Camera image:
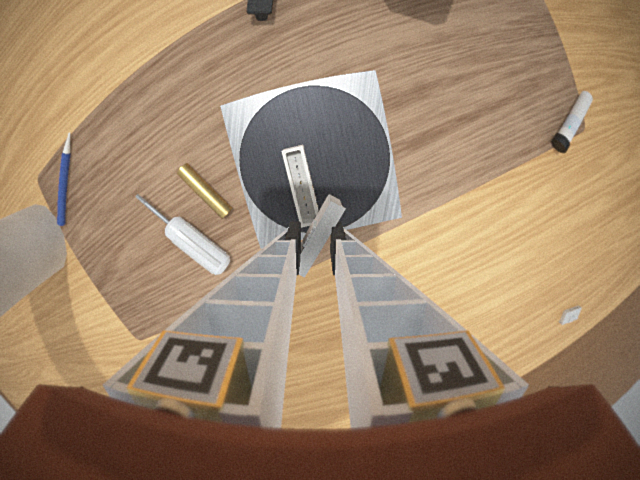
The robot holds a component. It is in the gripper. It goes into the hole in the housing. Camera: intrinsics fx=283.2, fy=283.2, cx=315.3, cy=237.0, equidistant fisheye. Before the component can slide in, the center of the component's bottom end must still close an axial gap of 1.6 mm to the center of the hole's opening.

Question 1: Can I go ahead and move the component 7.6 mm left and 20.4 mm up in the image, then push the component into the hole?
No. Turn the component 41° counterclockwise, as seen from its rear end. Then make that move, and guide it straight in.
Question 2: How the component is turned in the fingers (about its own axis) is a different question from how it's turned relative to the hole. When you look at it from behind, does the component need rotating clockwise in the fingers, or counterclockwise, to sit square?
counterclockwise
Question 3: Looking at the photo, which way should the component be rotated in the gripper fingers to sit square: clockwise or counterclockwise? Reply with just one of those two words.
counterclockwise
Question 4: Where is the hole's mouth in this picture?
[301, 187]
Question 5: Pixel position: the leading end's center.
[317, 227]
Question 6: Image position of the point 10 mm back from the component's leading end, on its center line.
[317, 234]
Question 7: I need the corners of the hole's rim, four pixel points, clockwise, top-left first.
[285, 153], [300, 149], [317, 221], [303, 224]
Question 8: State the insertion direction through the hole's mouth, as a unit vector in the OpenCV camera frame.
[-0.03, -0.35, 0.94]
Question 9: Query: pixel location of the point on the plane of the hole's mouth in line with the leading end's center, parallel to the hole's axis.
[316, 226]
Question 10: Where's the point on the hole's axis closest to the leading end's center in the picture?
[301, 188]
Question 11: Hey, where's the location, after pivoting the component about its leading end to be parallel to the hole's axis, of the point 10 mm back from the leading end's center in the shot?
[317, 234]
